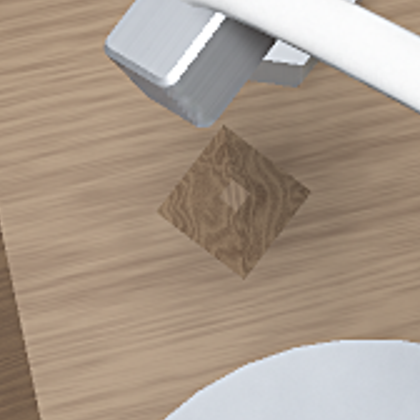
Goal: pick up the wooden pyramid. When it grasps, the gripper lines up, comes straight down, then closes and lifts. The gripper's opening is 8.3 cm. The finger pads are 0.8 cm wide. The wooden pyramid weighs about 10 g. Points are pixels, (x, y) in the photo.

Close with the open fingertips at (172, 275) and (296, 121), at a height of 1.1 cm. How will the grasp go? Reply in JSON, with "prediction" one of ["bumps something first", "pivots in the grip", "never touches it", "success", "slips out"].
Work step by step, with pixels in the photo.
Way in: clear.
The fingers overlap it by 0.8 cm from their tips.
They meet a corner or a slope.
That's too steep for friction to hold.
Answer: {"prediction": "slips out"}
